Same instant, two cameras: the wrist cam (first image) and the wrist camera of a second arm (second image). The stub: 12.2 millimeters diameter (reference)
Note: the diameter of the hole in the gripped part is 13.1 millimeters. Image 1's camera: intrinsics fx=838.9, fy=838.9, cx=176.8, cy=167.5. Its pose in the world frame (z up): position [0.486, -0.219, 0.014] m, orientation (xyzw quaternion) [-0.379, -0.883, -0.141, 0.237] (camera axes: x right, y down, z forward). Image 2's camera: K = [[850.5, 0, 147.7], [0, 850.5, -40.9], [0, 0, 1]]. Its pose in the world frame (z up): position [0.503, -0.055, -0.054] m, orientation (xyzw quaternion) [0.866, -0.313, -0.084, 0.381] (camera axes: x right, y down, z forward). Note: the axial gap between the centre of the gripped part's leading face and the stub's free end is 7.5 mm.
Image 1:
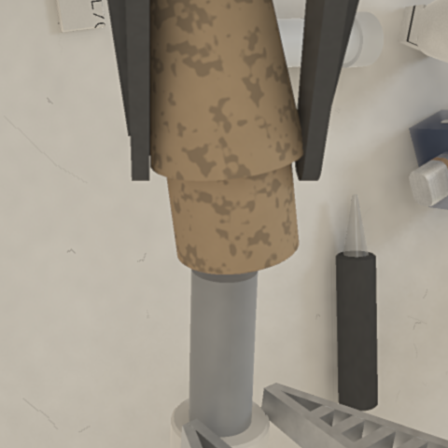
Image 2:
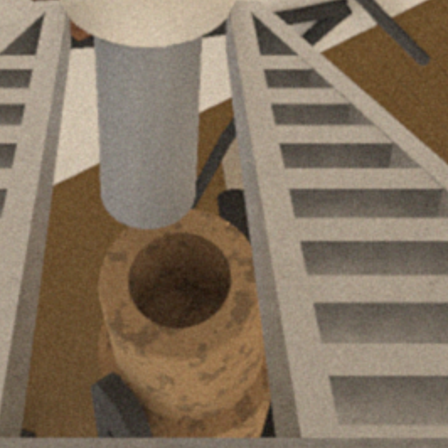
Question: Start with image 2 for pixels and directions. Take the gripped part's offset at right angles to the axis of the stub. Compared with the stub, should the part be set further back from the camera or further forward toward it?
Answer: Further back
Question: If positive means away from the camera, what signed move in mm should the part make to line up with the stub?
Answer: +7.6 mm
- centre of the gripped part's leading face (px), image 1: (237,248)
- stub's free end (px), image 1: (224,268)
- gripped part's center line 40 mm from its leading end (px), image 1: (210,11)
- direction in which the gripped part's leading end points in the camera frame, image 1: [0.13, 0.95, 0.29]
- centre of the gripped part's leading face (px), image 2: (179,278)
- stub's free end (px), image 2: (148,190)
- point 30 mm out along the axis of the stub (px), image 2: (148,326)
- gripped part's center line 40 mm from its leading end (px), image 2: (199,414)
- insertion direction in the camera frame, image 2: [0.00, -0.83, -0.56]
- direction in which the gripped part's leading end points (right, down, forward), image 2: [-0.10, -0.77, -0.63]
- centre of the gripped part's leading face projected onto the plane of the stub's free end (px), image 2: (180,239)
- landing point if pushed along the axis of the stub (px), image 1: (236,289)
